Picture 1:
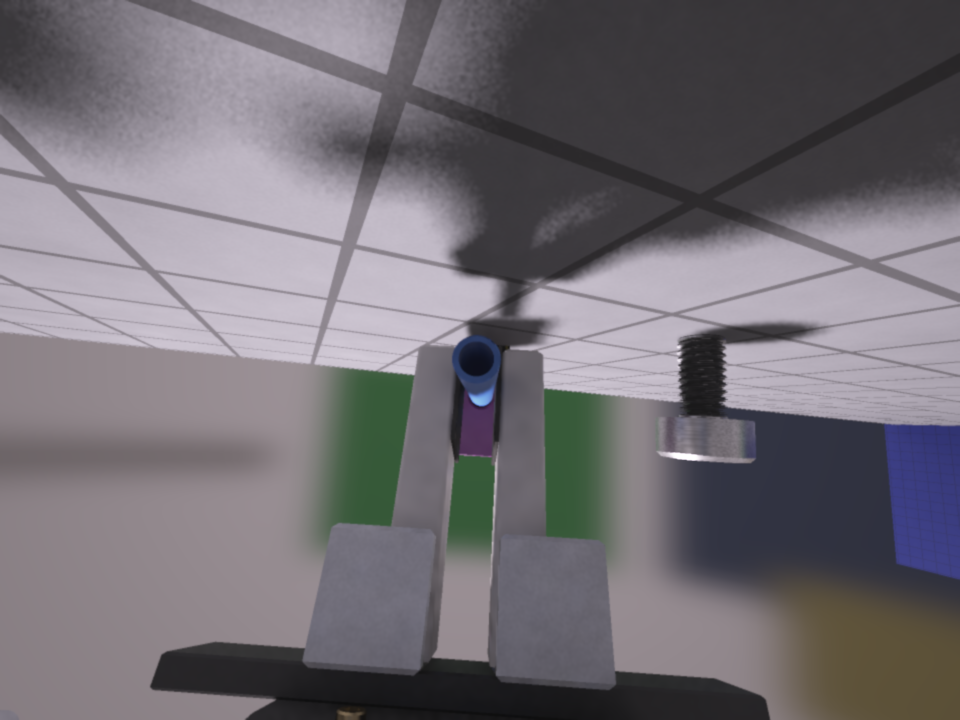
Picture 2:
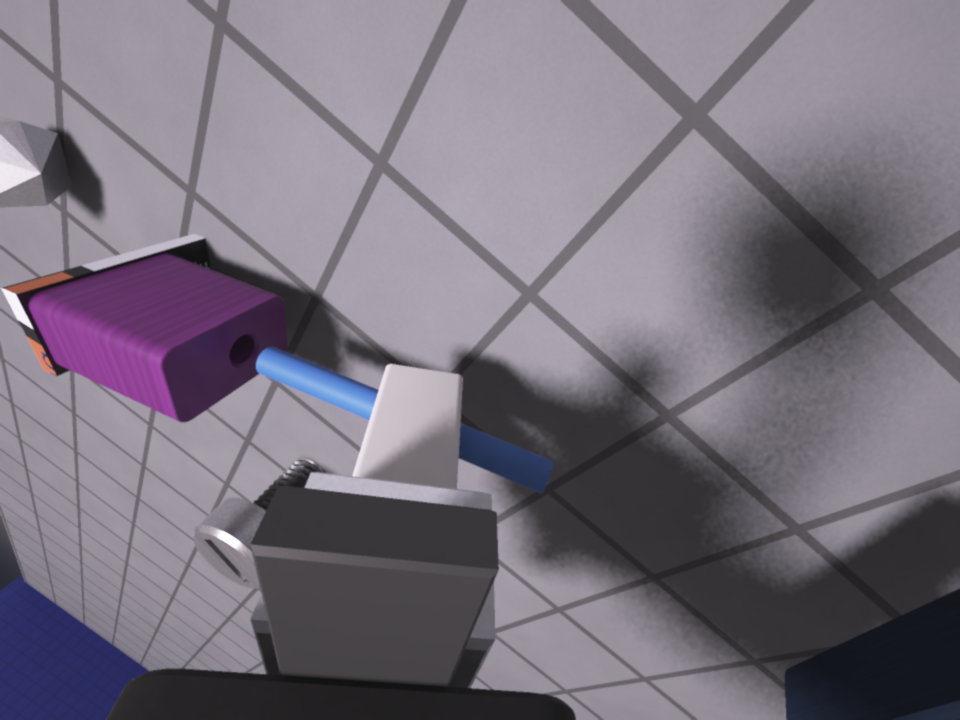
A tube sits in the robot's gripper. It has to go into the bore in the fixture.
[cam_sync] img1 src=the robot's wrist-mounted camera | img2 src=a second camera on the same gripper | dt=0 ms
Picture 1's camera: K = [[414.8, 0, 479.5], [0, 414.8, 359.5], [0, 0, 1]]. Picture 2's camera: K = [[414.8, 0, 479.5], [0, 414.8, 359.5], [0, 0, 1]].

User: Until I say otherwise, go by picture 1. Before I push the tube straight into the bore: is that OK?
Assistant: Yes. It's lined up and straight, so guide it straight in.
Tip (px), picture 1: (481, 394)
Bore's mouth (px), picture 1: (481, 395)
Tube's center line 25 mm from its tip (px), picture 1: (480, 389)
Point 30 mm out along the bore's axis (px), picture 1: (480, 390)
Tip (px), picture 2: (267, 360)
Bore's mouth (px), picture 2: (244, 350)
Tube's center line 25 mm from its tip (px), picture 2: (335, 388)
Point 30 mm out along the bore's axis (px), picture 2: (325, 384)
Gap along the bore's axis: 0.9 cm
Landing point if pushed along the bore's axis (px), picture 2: (245, 351)
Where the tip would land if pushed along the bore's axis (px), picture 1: (481, 395)

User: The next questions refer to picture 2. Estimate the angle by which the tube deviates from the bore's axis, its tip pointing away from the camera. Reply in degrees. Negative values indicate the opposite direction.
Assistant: 0

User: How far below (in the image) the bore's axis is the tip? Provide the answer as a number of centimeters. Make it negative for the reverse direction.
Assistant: 0.0
